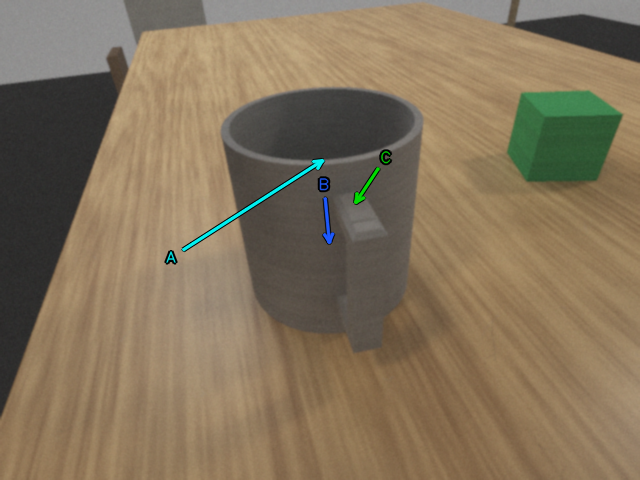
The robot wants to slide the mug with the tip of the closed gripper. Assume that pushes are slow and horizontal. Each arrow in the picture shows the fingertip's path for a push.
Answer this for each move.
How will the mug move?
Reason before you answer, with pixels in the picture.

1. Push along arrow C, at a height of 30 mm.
Center of mass: [329, 224]
Path: [378, 168] to [355, 202]
Looking along the push, its line passes 1 mm left of the center of mass.
That leaves almost no lever to turn it.
Answer: It slides along with almost no turn.
